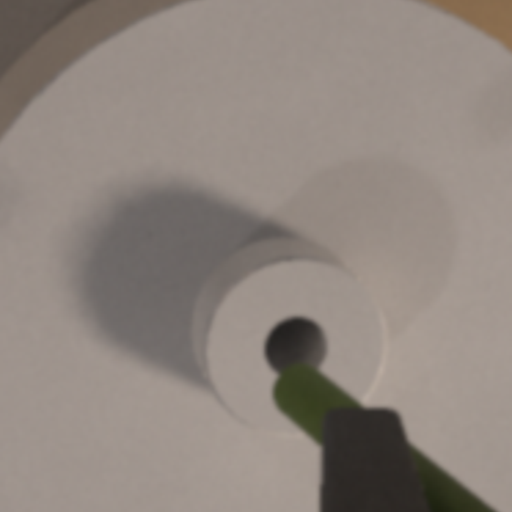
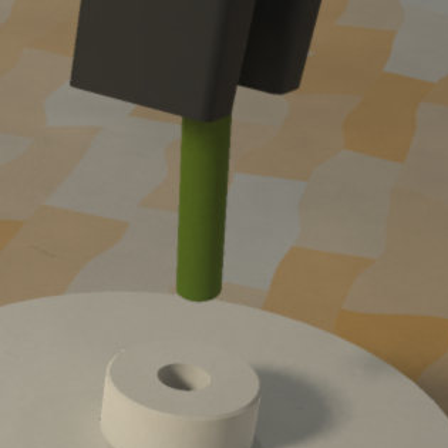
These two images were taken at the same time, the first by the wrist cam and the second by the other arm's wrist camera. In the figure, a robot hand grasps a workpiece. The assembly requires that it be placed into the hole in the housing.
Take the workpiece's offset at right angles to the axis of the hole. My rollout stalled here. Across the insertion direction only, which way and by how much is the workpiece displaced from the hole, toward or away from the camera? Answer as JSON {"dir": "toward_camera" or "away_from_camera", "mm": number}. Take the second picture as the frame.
{"dir": "away_from_camera", "mm": 2}

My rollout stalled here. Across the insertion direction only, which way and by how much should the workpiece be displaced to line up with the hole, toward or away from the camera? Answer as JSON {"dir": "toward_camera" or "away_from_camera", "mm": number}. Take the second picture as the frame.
{"dir": "toward_camera", "mm": 2}

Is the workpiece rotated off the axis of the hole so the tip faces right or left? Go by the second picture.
Right

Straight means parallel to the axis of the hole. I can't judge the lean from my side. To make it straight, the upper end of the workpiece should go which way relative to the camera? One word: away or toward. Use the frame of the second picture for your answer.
away

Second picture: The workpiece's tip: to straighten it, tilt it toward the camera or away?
Toward, by 10°.

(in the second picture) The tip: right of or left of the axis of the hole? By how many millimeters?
0 mm
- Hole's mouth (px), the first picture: [296, 348]
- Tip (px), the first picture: [298, 390]
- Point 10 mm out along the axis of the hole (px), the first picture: [315, 377]
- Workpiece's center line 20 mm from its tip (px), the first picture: [382, 459]
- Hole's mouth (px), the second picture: [183, 376]
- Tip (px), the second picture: [198, 288]
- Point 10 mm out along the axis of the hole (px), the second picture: [194, 307]
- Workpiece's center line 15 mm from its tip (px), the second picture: [203, 185]
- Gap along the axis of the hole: 12 mm
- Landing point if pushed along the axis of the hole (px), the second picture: [186, 368]
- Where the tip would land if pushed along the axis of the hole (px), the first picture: [276, 354]

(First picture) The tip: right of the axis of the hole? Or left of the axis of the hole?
Left

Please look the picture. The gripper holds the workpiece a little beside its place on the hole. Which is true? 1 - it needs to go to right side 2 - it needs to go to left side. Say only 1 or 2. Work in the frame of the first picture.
1

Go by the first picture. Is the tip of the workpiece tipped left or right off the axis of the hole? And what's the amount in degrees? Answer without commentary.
11° left

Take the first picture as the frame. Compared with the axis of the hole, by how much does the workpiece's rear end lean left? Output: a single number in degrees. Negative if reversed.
-11
